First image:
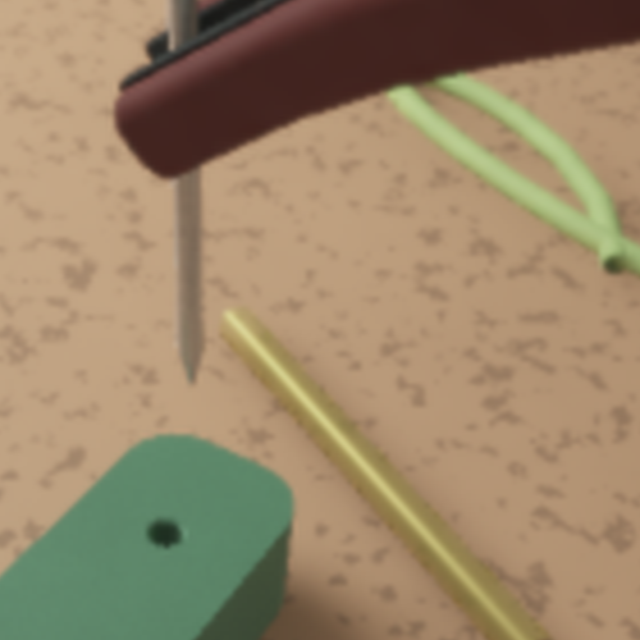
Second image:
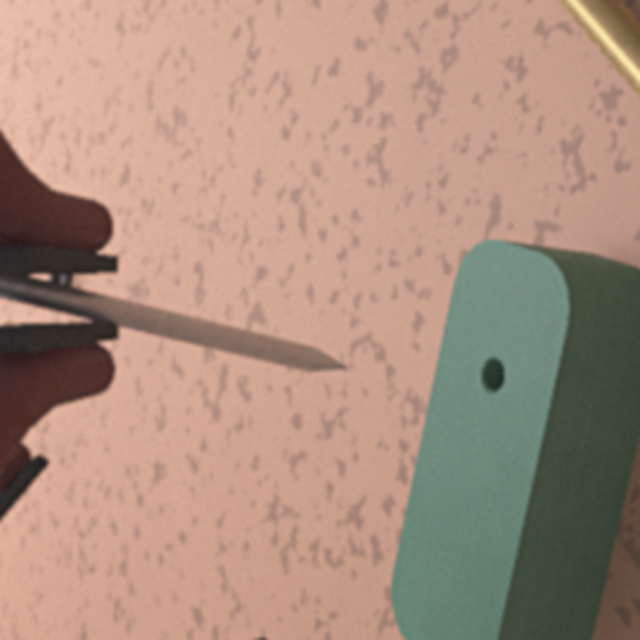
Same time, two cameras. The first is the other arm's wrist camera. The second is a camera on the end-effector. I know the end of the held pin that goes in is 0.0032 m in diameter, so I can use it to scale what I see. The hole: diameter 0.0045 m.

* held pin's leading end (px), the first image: (191,386)
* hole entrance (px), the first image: (166,532)
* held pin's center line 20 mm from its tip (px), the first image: (188,225)
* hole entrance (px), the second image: (493,375)
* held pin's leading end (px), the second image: (346,367)
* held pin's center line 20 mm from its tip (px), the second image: (194,330)
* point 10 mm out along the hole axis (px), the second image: (434,372)
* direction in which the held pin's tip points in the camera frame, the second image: [0.83, 0.24, 0.50]
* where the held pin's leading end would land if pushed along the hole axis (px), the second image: (505,377)
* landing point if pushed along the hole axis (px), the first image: (185,538)
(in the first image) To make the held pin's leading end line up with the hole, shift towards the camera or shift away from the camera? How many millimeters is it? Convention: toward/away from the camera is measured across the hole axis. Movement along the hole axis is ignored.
0.9 mm away
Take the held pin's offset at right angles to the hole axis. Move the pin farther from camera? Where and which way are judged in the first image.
Yes
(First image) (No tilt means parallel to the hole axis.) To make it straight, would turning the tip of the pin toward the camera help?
No
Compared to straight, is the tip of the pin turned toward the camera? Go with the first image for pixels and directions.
Yes
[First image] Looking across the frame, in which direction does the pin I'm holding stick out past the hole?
To the right.
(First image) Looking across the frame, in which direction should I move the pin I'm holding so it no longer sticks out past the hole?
To the left.
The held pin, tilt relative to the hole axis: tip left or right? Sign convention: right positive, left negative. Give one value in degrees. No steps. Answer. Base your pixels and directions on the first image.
+3
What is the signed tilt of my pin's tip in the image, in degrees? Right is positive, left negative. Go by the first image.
3°
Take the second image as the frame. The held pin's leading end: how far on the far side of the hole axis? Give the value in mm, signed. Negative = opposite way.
-2.6
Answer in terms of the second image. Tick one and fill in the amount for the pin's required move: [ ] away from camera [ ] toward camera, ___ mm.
Away from camera, 2.6 mm
